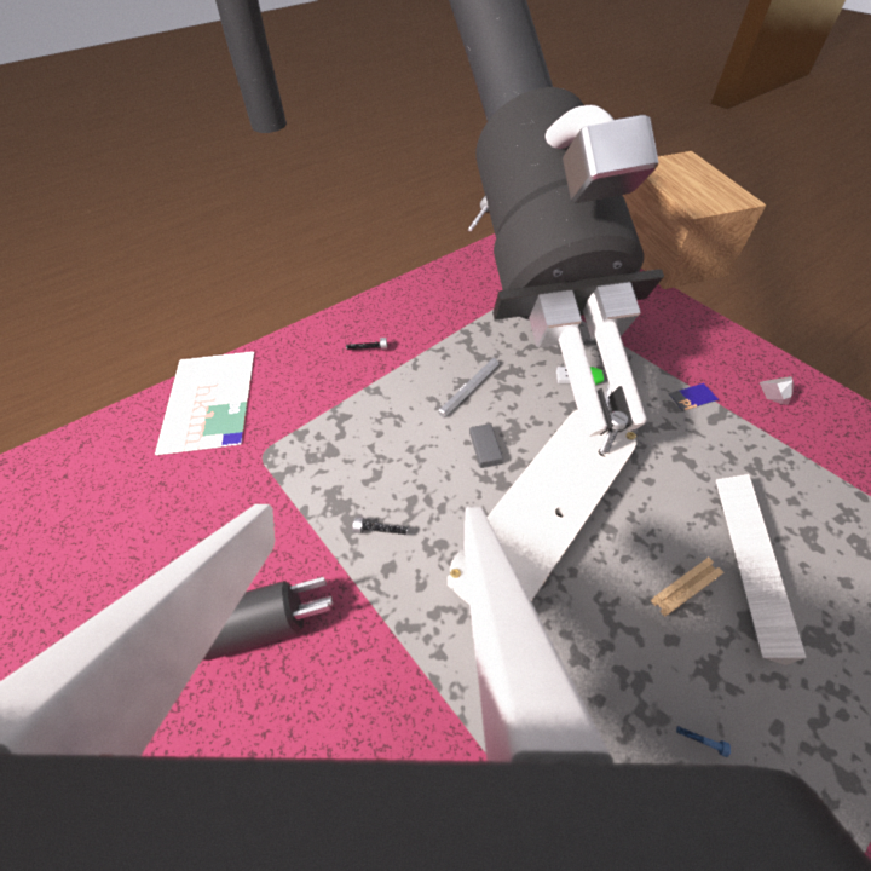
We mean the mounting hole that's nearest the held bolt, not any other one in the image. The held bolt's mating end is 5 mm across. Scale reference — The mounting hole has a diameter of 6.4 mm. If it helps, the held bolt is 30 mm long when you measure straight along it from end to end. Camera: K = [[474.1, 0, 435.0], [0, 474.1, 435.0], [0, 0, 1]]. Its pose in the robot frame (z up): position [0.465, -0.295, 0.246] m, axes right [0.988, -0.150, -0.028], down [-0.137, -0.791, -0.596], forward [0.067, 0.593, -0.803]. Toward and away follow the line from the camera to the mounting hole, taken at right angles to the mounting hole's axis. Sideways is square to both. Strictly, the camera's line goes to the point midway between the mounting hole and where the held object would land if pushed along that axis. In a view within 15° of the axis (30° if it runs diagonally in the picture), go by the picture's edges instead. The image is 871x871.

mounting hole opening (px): (603, 452)
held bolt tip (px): (604, 450)
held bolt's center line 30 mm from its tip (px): (619, 417)
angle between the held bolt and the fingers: 70°
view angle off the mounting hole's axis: 38°
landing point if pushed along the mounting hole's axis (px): (603, 452)
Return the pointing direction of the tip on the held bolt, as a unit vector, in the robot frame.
[0.00, 0.00, -1.00]
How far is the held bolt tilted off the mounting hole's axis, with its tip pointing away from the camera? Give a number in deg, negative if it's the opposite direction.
0
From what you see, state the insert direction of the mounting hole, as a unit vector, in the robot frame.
[0.00, 0.00, -1.00]
